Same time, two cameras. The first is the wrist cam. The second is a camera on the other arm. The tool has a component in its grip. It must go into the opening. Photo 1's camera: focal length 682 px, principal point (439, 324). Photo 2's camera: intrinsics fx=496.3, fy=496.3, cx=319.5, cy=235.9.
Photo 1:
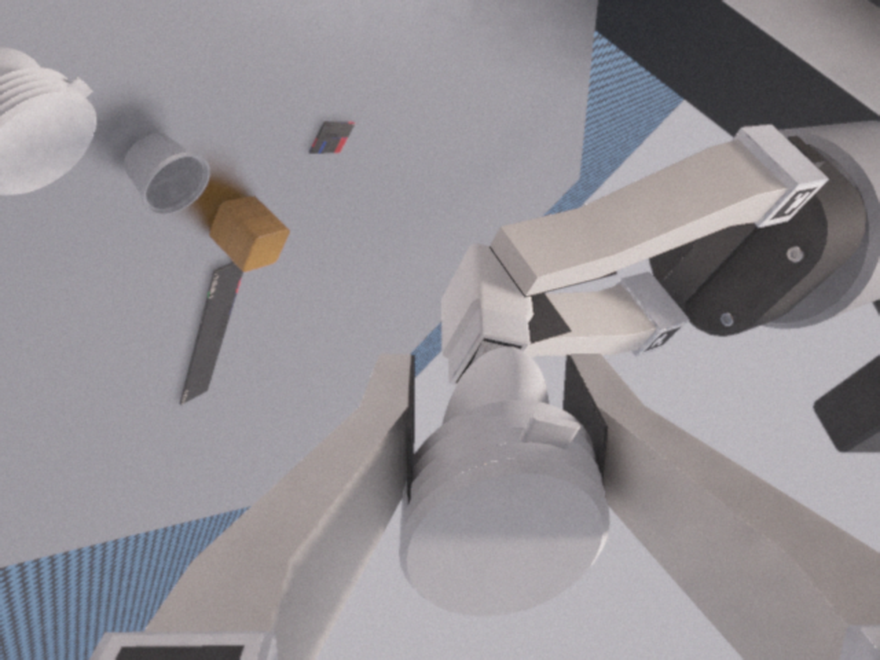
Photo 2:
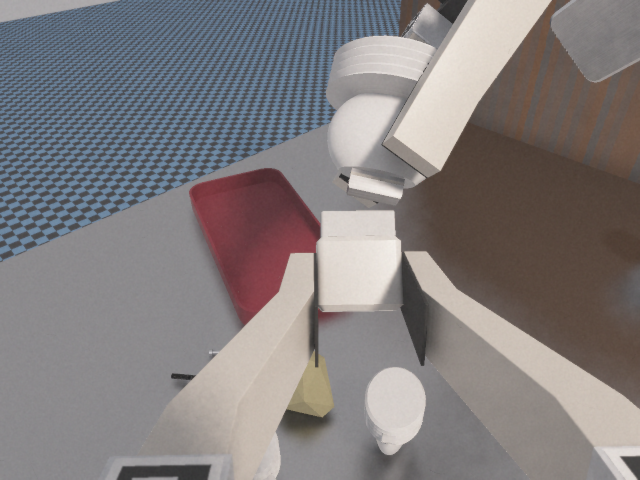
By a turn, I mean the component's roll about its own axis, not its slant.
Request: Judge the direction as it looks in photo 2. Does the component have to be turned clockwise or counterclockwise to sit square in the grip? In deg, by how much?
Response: Clockwise, 17°
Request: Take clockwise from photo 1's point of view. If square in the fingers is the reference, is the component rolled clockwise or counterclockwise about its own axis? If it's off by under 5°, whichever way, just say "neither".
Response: Clockwise
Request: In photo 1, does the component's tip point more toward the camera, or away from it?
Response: Away
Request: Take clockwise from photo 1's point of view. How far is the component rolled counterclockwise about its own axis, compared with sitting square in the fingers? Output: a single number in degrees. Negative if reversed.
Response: -17
